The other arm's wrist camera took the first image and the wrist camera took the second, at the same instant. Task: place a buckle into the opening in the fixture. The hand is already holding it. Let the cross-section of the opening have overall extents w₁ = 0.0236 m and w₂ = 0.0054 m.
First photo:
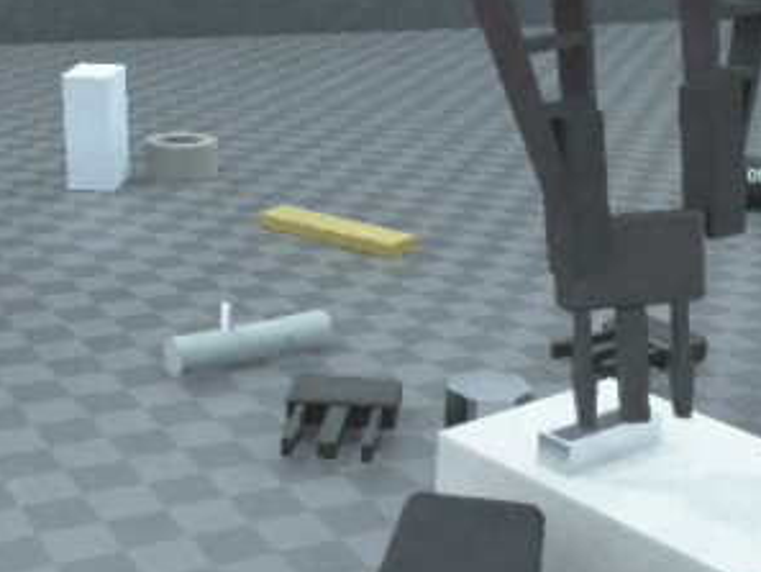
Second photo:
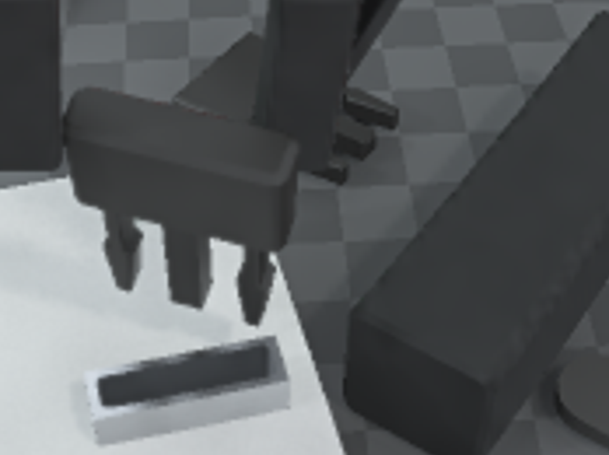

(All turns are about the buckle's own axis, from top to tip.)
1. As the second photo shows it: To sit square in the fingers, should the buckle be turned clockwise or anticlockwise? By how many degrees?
21° anticlockwise

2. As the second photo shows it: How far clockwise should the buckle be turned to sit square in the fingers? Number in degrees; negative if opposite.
-21

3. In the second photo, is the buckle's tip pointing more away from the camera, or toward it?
away
